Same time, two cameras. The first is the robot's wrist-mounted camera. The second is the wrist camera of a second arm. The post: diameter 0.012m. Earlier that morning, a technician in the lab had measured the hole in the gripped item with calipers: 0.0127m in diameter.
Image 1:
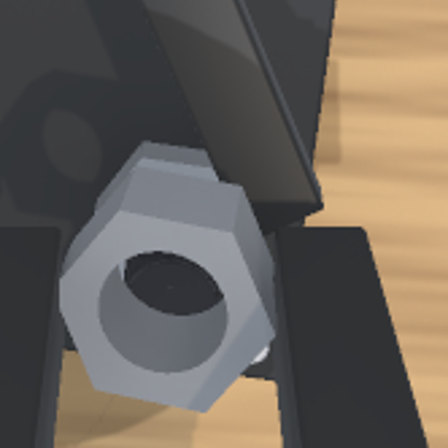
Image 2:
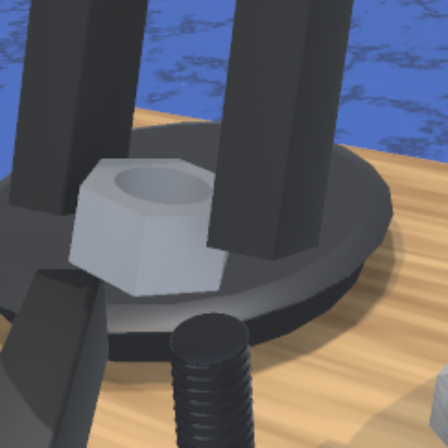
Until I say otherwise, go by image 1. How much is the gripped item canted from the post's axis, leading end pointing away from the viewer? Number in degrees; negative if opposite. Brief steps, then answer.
Leading end at [176, 259]
10 mm back along its center line: [162, 311]
If it were straight, that would be at [177, 293]
The difference has a component of 18.8 px away from the viewer
At about 10.42 px/mm, that's 18.8 / 10.42 = 1.8 mm
Its tail end leans asin(1.8 / 10) = 10° that way, so its leading end points toward the viewer
=> -10

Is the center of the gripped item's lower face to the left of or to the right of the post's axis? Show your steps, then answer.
Leading end at [176, 259], post at [170, 310]
Gap along the axis ≈ 18.6 mm
Pushed straight on, it lands at [175, 207]
Its miss has a component of 6.5 px to the right
Scale that way ≈ 8.39 px/mm
Offset = 6.5 / 8.39 = 0.8 mm
=> right

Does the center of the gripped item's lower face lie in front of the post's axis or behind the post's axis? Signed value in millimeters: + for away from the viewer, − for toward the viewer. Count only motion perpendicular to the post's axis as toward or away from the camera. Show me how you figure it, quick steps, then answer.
Image 1: leading end at [176, 259], post at [170, 310]
Image 2: leading end at [151, 259], post at [209, 334]
Let g be the gap along the axis, d the offset away from image 1's camera, and s the offset to the right in image 1
s ≈ 0.8 mm
In image 1 it looks -5.0 mm out along the axis: 0.35 g + 0.94 d - 0.01 s = -5.0
In image 2 it looks 9.9 mm out along the axis: 0.83 g + 0.48 d + 0.29 s = 9.9
Solving: g = 18.8 mm, d = -12.3 mm
=> -12.3
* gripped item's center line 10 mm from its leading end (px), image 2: [163, 186]
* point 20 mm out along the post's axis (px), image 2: [201, 208]
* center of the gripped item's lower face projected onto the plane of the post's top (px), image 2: [161, 384]

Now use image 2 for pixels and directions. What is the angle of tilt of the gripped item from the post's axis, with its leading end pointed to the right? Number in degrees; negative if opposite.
-13

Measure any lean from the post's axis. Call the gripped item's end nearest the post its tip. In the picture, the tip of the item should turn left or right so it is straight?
right

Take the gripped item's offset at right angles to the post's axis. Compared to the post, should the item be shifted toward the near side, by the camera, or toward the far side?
Toward the far side, 9.8 mm.
